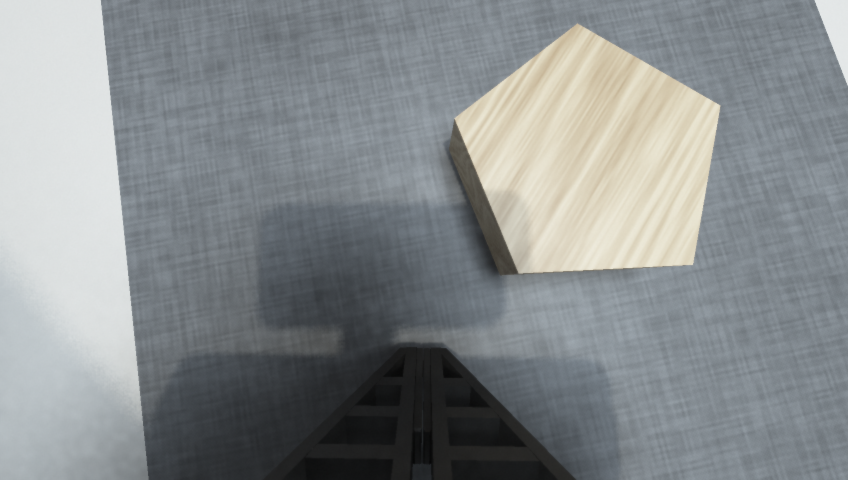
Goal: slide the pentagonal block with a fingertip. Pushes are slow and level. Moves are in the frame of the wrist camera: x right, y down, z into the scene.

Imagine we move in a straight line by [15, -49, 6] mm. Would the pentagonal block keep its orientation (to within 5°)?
No.

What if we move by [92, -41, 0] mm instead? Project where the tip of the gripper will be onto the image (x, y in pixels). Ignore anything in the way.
[780, 200]

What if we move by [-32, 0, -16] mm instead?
[271, 388]
